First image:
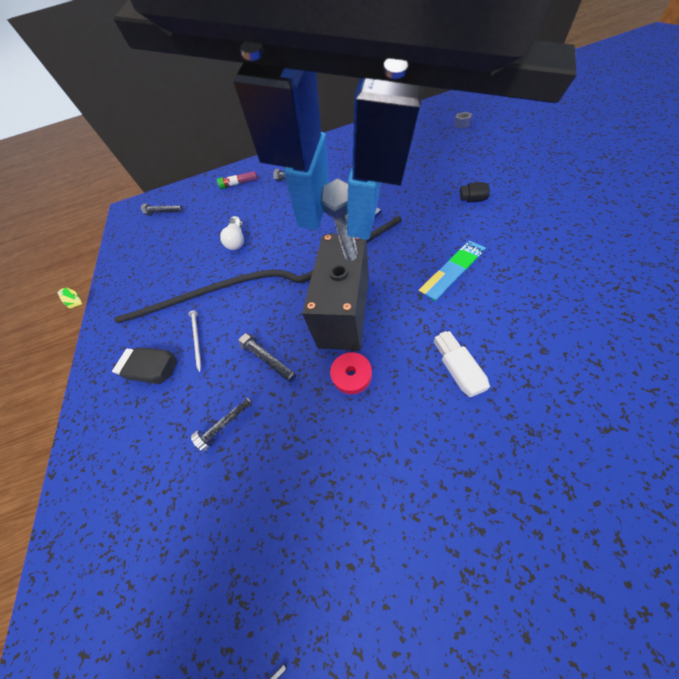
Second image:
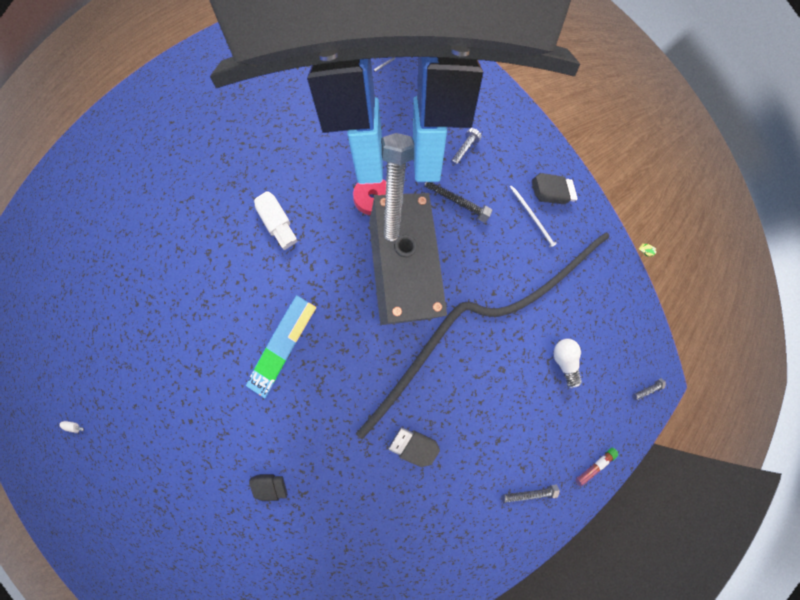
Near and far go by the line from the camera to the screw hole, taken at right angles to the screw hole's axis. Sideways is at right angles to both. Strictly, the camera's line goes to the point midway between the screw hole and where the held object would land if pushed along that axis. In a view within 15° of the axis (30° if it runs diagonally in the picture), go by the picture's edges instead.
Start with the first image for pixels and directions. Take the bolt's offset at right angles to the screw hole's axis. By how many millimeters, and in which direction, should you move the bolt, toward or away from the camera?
4.1 mm away from the camera
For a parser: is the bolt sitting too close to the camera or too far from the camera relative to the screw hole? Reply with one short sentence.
It is too close to the camera.
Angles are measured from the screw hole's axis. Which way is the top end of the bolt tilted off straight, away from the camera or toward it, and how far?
Toward the camera, 23 degrees
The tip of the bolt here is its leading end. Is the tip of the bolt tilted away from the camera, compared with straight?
Yes
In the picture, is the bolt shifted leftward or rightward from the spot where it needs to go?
It's shifted rightward.
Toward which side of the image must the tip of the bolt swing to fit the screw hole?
Left
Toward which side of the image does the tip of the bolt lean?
Right
